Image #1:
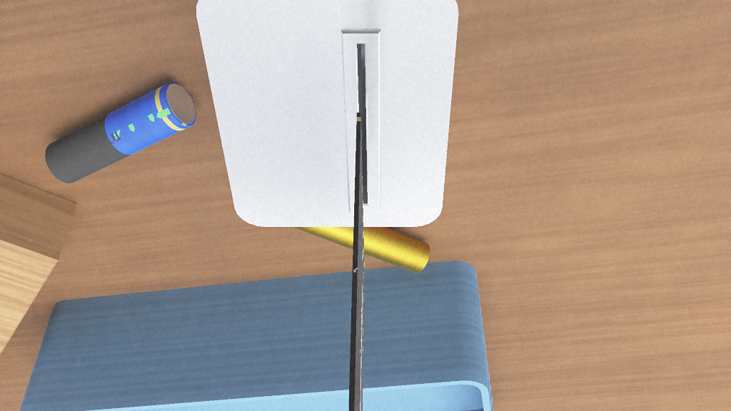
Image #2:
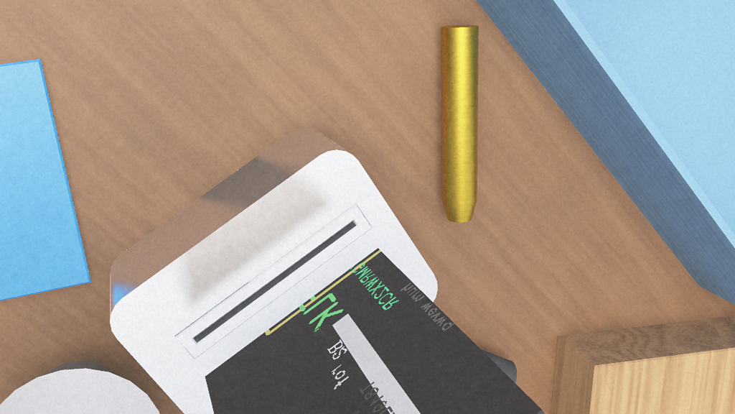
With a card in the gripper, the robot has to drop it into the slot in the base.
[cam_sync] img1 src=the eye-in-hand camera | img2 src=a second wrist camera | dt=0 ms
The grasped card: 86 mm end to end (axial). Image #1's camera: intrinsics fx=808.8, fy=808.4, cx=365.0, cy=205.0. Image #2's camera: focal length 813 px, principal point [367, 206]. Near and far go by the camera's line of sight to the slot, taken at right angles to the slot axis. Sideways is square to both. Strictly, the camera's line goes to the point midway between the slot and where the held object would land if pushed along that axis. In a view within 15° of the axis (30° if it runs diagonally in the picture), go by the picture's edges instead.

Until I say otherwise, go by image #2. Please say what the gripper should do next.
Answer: It's lined up and straight, so guide it straight in.
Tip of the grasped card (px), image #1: [361, 197]
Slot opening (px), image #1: [362, 132]
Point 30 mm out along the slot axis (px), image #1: [361, 221]
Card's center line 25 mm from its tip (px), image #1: [359, 282]
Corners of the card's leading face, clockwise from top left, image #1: [356, 116], [361, 116], [364, 264], [361, 264]
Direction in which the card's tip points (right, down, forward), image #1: [0.01, -0.74, 0.67]
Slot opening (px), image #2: [276, 281]
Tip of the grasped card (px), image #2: [293, 312]
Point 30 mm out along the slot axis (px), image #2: [299, 323]
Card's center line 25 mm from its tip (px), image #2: [316, 353]
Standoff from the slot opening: 2.3 cm
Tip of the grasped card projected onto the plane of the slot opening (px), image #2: [276, 281]
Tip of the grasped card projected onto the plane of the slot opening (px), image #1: [362, 132]

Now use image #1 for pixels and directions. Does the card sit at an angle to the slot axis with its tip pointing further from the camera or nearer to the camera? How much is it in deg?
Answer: 0°
